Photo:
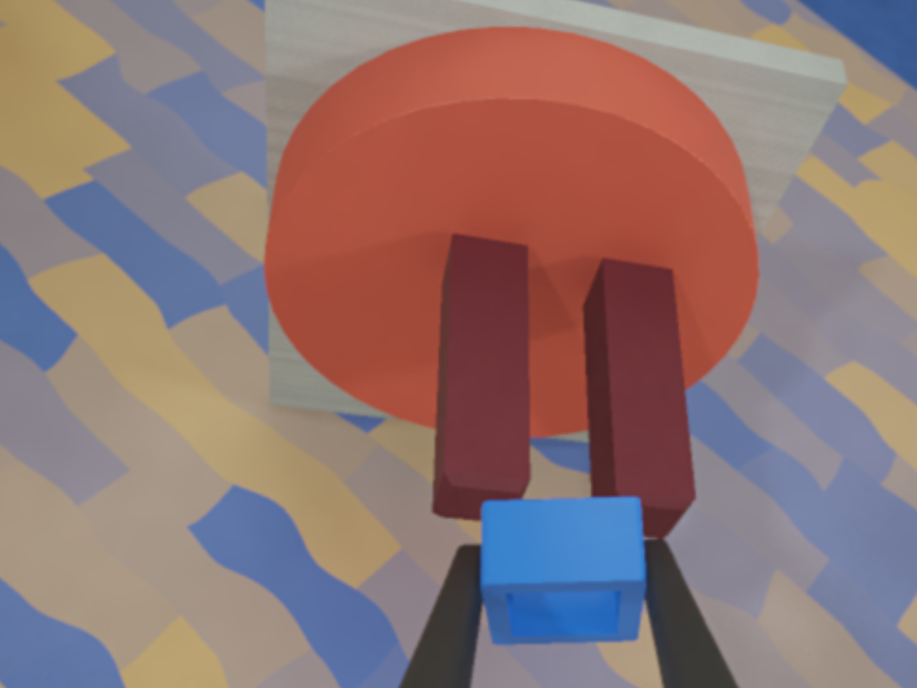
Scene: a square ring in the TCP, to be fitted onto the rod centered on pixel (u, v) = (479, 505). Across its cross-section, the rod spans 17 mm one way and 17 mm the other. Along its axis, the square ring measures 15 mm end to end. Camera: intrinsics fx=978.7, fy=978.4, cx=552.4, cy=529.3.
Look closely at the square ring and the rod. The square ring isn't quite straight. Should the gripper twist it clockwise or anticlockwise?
clockwise
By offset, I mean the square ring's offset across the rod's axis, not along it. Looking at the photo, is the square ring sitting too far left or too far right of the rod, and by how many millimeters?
Too far right, 15 mm
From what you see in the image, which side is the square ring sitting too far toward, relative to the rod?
The right
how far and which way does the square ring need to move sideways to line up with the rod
15 mm left
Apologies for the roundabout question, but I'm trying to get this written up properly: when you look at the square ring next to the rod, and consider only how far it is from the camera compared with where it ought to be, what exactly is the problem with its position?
It's too close to the camera
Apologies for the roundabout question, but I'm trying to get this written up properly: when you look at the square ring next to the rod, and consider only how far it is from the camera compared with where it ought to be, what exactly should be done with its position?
Move it farther from the camera
